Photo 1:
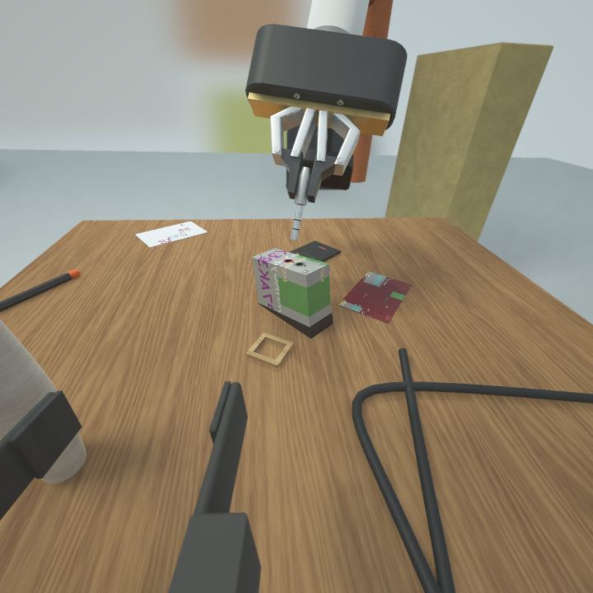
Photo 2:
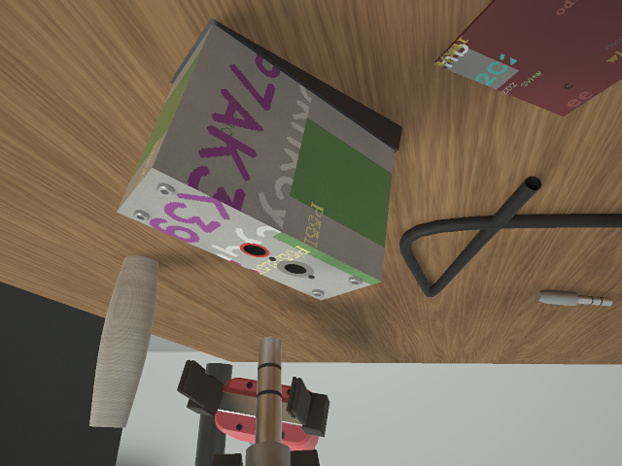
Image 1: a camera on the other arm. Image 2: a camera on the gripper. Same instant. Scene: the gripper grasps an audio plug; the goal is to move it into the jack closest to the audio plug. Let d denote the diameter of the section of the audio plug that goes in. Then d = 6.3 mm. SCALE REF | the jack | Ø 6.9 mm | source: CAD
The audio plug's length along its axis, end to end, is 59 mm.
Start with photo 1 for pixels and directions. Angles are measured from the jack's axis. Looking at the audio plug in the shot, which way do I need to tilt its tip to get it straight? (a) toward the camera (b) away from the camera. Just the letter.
b
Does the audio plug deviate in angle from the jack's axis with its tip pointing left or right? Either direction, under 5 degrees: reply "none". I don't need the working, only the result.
left
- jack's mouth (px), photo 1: (299, 264)
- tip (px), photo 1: (293, 240)
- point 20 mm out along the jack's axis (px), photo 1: (298, 242)
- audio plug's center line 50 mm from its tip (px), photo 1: (304, 179)
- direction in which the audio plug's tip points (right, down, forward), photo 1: [-0.18, 0.96, 0.21]
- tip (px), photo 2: (270, 340)
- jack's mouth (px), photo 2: (295, 268)
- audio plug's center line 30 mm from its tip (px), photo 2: (268, 450)
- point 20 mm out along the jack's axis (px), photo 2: (282, 333)
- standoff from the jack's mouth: 22.2 mm
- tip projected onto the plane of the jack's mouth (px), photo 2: (285, 268)
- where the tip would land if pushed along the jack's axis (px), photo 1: (295, 264)
